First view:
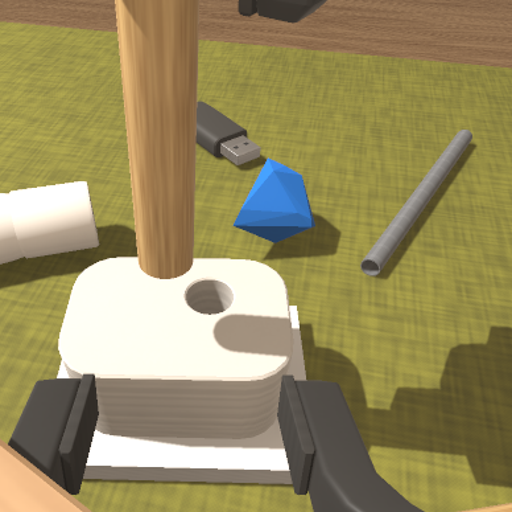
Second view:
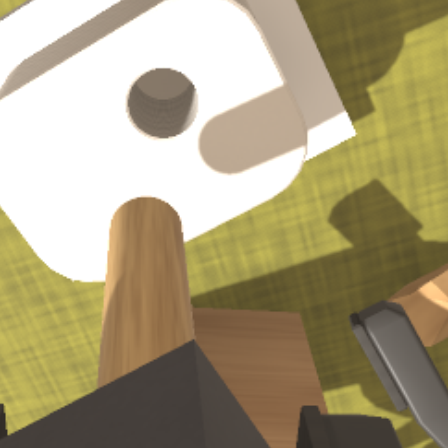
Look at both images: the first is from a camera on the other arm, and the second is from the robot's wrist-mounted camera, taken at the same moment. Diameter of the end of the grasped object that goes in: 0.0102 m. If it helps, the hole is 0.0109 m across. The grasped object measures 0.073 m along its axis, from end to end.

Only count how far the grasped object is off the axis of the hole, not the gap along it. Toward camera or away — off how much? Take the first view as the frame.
9 mm toward the camera.
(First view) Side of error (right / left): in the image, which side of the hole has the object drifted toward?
Left
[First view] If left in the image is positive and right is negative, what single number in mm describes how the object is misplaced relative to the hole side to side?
+9 mm
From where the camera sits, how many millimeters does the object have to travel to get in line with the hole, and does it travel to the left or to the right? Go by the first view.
9 mm, to the right
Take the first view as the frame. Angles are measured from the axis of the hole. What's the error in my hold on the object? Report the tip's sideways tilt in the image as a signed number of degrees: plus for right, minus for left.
-2°
